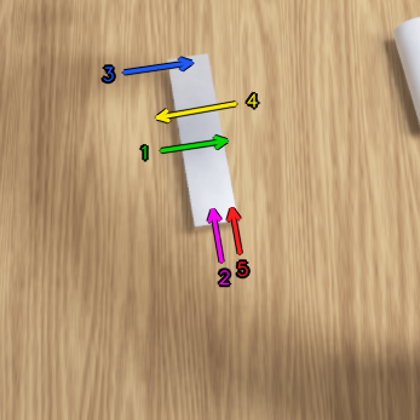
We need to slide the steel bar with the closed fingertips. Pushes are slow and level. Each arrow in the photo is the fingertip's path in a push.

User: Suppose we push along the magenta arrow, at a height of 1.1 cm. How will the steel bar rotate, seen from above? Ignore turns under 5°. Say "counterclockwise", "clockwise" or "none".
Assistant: none
